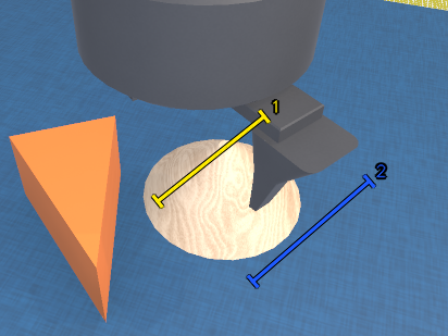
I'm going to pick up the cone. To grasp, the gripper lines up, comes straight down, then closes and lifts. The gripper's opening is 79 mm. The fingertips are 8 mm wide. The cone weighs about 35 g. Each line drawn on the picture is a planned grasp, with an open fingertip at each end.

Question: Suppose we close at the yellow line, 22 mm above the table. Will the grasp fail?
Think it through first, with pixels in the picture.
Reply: Open fingertips: [157, 201] and [264, 116]
Way in: clear.
The fingers overlap it by 12 mm from their tips.
They meet a corner or a slope.
That's too steep for friction to hold.
Answer: Yes
